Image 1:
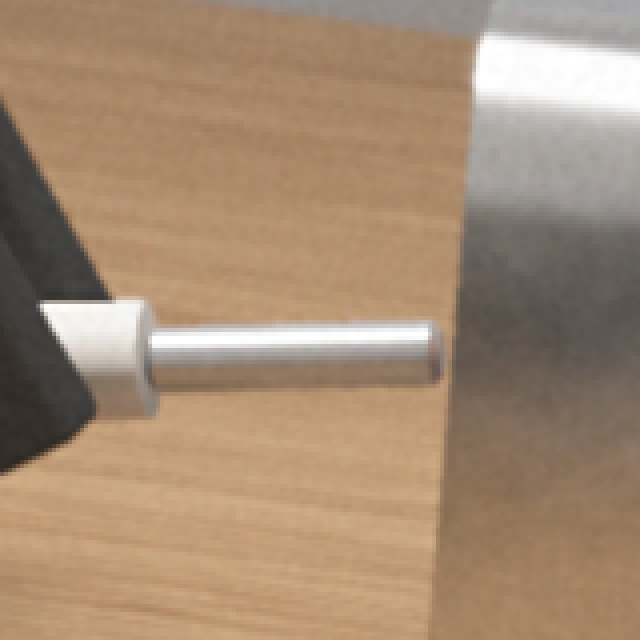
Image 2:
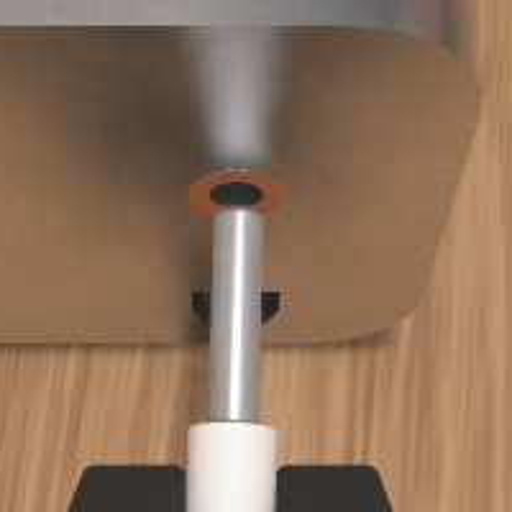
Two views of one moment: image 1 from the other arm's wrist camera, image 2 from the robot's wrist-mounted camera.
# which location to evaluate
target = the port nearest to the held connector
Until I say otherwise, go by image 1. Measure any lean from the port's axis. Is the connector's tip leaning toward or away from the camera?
It's leaning toward the camera.
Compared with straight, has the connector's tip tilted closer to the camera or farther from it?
Closer to the camera.
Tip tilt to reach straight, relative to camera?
3° away from the camera.
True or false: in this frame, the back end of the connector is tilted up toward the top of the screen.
False
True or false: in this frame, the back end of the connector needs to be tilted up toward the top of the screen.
True
